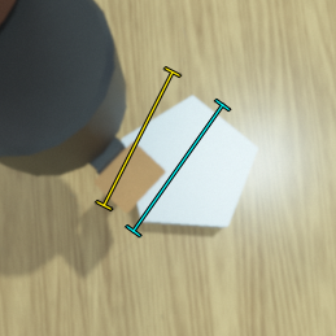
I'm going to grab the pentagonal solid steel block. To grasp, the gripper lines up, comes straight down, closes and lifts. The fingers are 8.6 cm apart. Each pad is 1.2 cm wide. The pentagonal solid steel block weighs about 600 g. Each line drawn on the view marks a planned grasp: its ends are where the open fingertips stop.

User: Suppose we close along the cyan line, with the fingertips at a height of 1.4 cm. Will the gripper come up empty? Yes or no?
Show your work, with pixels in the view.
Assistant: Open fingertips: [133, 231] and [222, 105]
Way in: clear.
The fingers overlap it by 0.7 cm from their tips.
Width at the pads: 7.0 cm
Once gripped, the pads press on it head-on.
Weight: about 600 g
Center of mass: [187, 168], 0.5 cm horizontally from the middle of where it's gripped
The pads can hold that.
Answer: No
